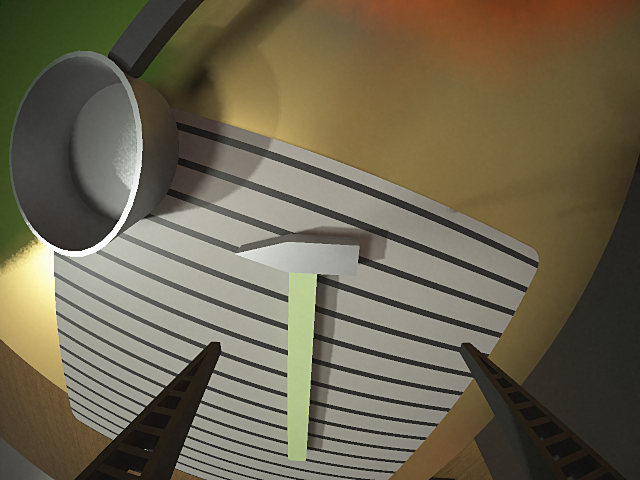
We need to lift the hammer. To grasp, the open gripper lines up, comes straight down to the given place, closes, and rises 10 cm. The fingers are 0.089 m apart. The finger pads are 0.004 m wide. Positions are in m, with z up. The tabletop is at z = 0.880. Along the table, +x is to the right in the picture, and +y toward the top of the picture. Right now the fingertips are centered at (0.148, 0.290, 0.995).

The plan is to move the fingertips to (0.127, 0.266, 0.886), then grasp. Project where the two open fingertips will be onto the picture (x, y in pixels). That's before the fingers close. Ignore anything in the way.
(241, 285) and (366, 288)

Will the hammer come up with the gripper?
Yes.

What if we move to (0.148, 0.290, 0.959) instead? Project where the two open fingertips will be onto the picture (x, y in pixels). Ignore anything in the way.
(242, 302) and (431, 305)

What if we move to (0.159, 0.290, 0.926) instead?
(275, 275) and (430, 277)

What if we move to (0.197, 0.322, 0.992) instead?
(359, 260) and (567, 260)

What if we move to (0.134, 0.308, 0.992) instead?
(180, 296) and (430, 303)
